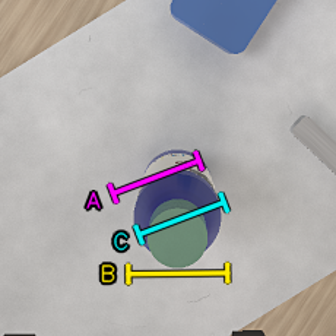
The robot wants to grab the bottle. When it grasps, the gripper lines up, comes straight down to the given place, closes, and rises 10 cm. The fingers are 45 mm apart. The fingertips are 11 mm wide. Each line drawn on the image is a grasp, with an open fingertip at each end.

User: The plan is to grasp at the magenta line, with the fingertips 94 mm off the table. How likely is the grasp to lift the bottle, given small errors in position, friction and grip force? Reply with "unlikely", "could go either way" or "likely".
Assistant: unlikely
